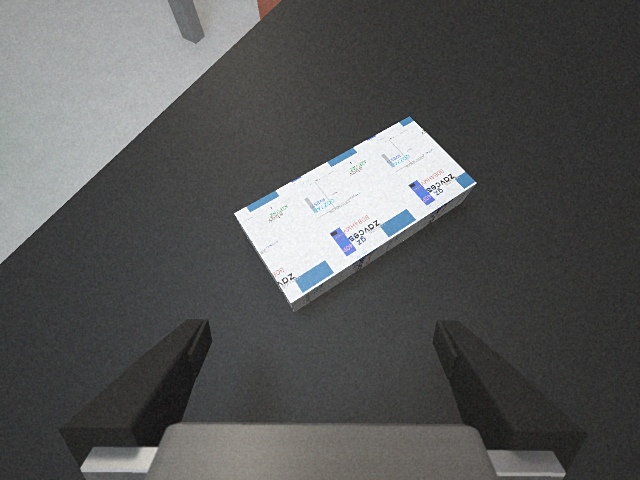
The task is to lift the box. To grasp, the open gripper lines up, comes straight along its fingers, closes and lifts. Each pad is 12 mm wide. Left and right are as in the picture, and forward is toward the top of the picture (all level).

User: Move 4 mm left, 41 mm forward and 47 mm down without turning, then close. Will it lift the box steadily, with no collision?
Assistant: No.
